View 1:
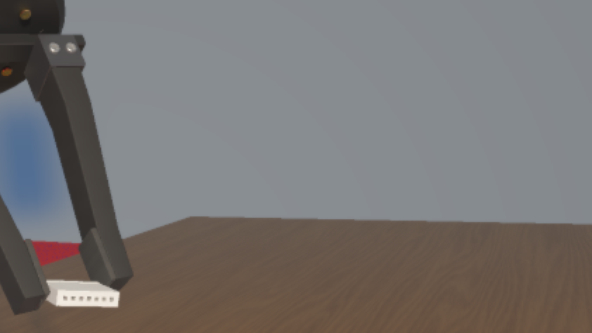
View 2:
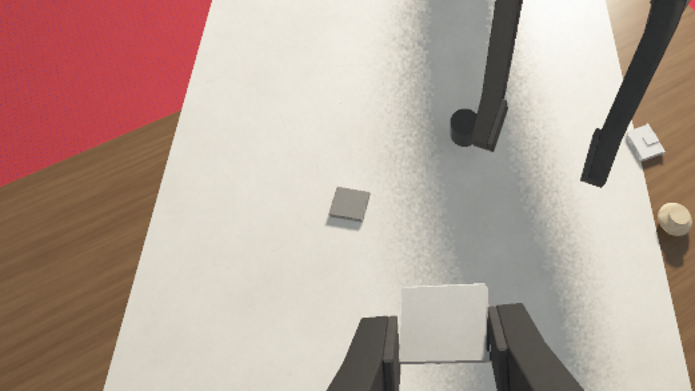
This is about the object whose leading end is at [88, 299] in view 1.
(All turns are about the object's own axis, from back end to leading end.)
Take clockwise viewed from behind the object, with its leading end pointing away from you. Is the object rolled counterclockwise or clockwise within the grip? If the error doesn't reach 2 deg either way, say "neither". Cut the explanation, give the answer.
Counterclockwise
